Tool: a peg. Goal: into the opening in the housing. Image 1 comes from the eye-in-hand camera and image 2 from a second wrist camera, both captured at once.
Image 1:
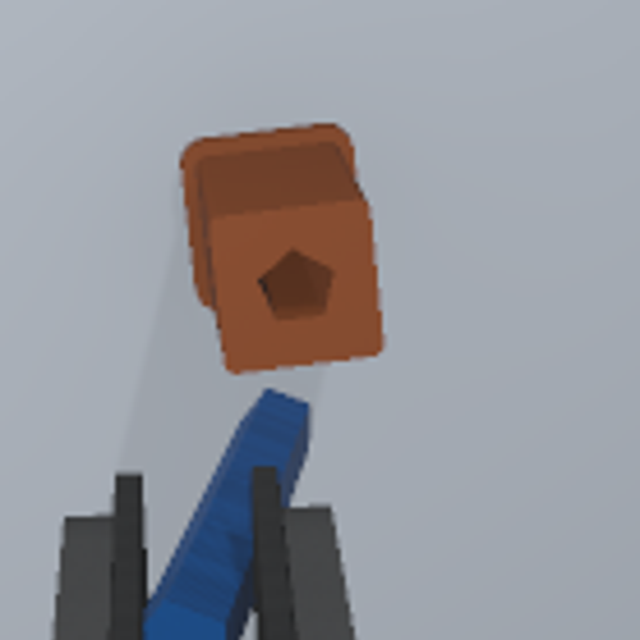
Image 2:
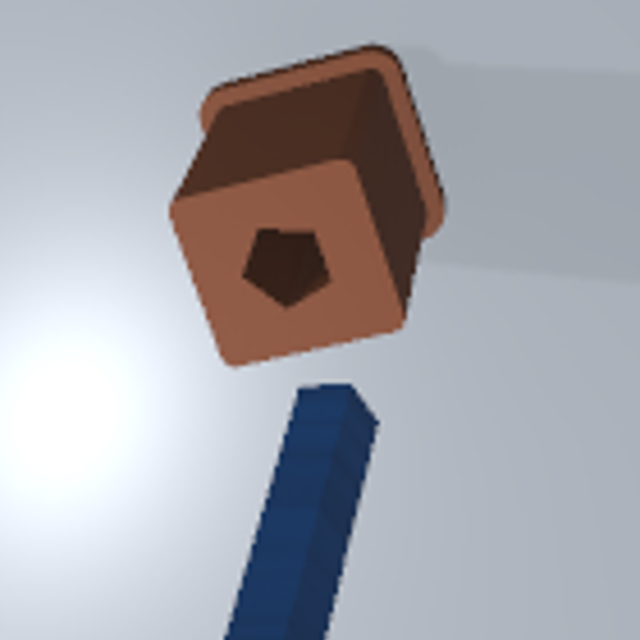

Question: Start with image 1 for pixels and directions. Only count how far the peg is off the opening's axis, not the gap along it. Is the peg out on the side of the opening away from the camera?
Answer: Yes
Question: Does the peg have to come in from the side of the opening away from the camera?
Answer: Yes
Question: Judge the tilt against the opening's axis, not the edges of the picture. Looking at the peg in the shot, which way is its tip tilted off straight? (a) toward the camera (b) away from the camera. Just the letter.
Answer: b
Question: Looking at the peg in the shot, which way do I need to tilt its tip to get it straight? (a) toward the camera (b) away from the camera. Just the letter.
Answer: a
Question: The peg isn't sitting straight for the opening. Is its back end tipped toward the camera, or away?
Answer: Toward
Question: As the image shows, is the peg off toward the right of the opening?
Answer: No
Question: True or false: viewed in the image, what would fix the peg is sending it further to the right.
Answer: True
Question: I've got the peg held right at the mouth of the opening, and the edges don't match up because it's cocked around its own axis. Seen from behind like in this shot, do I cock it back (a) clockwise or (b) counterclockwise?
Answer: a
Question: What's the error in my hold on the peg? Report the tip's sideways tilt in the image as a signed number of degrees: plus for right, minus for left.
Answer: 11°
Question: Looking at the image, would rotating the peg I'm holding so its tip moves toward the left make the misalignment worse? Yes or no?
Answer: No
